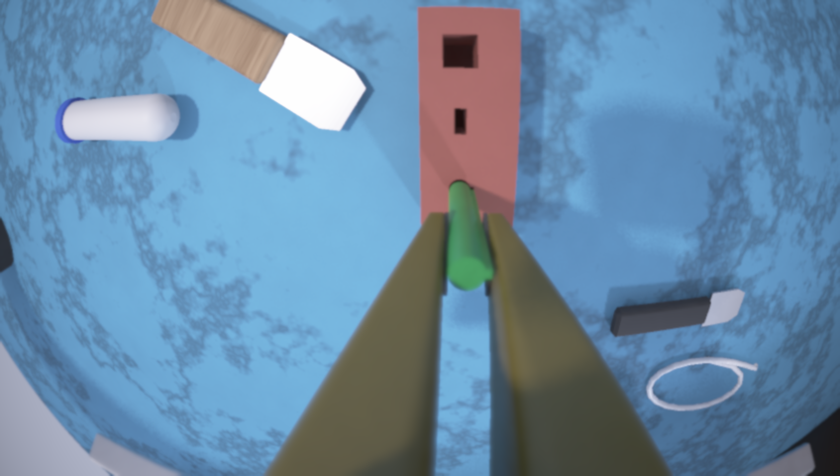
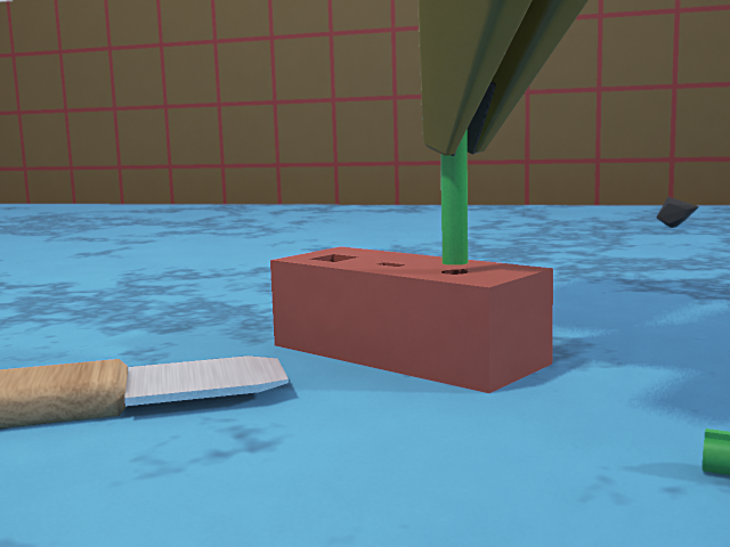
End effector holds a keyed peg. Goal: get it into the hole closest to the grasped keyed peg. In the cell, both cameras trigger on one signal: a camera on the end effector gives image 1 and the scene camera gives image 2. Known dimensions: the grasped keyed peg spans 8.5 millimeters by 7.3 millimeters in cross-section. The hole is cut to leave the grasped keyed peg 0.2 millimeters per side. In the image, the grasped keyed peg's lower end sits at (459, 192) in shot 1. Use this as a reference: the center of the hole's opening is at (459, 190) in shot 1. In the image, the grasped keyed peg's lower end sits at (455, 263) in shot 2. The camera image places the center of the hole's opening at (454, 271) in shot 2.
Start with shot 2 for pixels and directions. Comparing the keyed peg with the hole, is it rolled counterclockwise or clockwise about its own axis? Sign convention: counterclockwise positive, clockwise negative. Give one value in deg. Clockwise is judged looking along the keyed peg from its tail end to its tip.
0
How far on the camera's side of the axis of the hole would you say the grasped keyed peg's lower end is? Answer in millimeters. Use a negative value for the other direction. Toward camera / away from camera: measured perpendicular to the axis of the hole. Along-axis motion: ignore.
0
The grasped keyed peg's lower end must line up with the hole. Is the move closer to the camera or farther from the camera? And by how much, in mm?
0 mm
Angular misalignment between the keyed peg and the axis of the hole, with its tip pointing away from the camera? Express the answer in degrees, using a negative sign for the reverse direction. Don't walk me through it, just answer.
0
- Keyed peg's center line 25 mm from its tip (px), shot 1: (462, 217)
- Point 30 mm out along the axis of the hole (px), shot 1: (462, 219)
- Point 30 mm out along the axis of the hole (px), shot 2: (453, 165)
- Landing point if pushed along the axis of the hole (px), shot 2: (455, 272)
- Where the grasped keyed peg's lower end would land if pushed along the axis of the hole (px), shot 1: (459, 190)
